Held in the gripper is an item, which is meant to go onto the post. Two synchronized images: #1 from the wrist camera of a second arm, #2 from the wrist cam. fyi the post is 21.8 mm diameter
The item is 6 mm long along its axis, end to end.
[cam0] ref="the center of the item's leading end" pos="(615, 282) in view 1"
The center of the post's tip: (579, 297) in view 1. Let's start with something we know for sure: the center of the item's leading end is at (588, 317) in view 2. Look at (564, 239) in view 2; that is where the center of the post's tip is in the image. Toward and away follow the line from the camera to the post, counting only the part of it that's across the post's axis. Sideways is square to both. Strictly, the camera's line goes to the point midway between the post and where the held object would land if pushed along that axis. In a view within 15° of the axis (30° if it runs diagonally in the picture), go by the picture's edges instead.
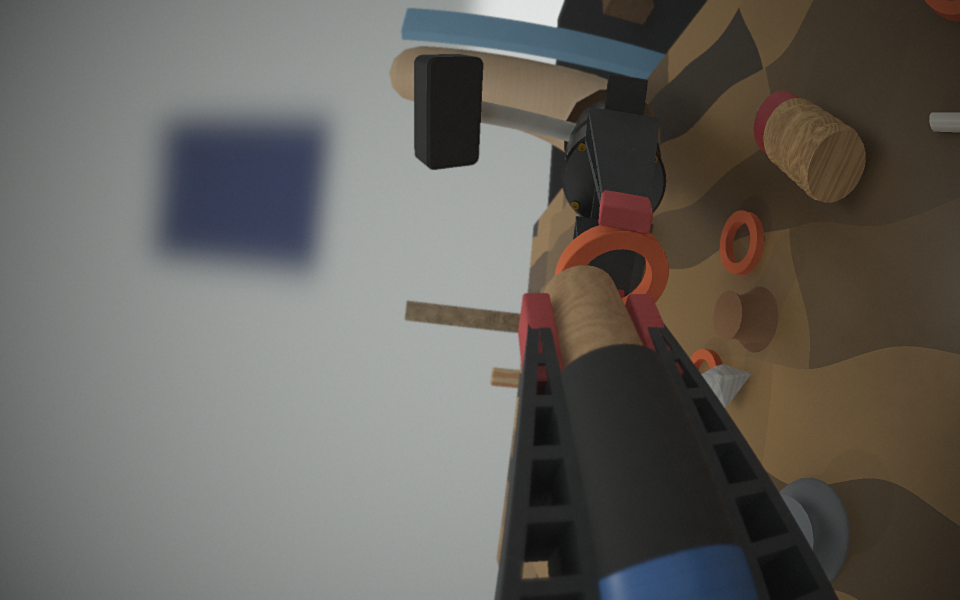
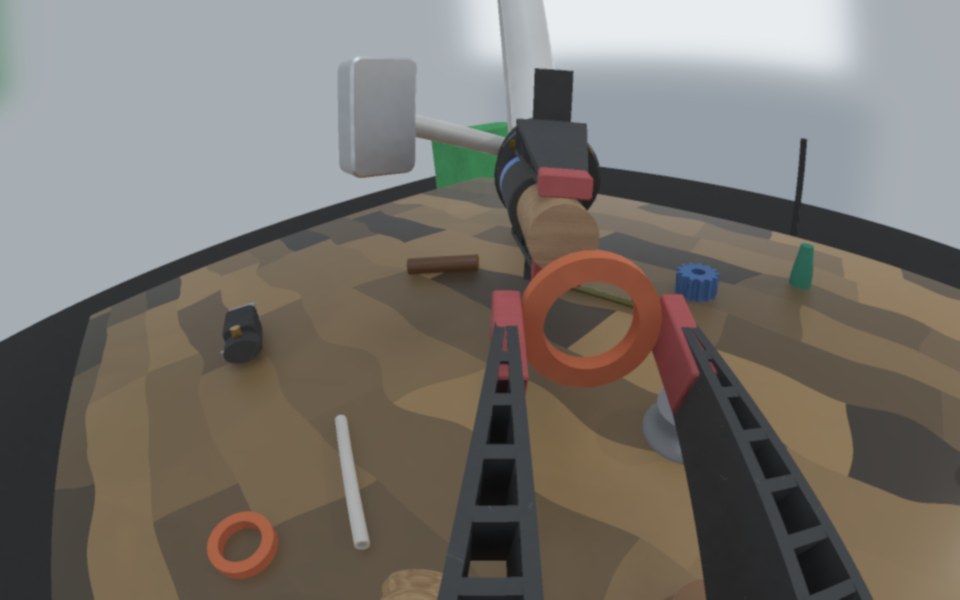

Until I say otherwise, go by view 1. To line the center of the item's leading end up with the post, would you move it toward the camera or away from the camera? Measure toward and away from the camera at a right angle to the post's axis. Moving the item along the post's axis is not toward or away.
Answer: toward
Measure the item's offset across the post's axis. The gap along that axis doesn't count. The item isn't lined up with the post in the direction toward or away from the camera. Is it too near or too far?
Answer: Too far
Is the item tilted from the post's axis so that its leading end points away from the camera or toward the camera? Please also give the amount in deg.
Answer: away, 2.4 degrees
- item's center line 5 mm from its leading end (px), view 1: (611, 274)
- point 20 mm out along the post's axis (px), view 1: (567, 262)
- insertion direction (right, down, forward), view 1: [0.02, 0.58, -0.82]
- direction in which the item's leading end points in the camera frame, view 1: [0.02, 0.61, -0.79]
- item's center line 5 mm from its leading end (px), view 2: (591, 325)
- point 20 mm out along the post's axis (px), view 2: (578, 264)
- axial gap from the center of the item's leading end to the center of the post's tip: 17 mm
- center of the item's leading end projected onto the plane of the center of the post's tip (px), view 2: (576, 292)
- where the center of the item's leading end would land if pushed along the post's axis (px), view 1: (629, 312)
